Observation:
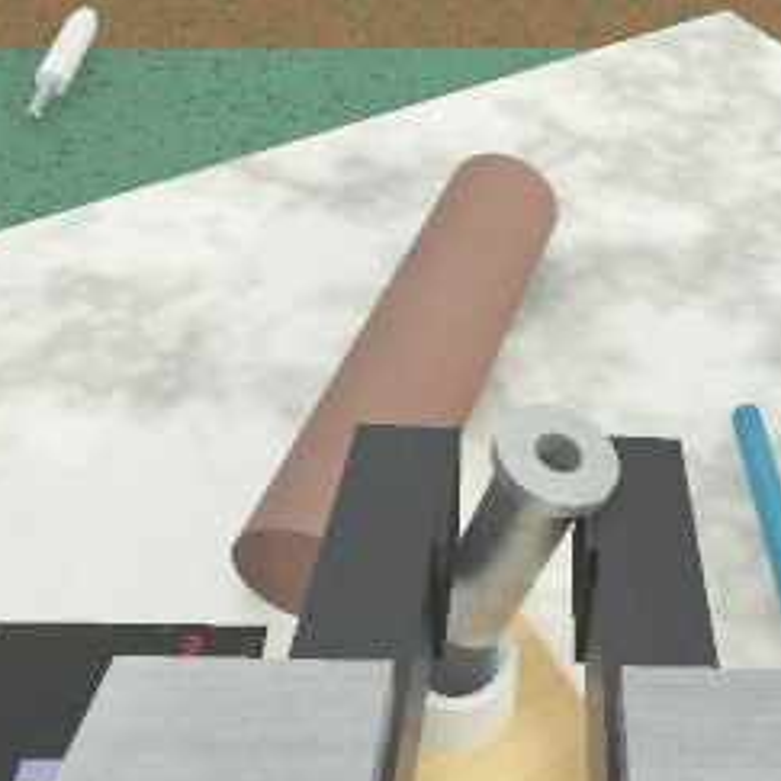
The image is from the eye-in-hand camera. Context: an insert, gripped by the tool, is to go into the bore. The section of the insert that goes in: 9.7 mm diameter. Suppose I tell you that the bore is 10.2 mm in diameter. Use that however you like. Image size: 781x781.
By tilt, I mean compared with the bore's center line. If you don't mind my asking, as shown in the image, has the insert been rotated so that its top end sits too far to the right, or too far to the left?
Its top end sits 17° too far to the right.
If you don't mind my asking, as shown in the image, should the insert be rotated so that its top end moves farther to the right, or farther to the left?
Its top end should move 17° farther to the left.
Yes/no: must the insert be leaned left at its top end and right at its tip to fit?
yes
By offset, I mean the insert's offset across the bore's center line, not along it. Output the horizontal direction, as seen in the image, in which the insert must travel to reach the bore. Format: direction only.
left
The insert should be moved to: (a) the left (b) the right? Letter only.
a
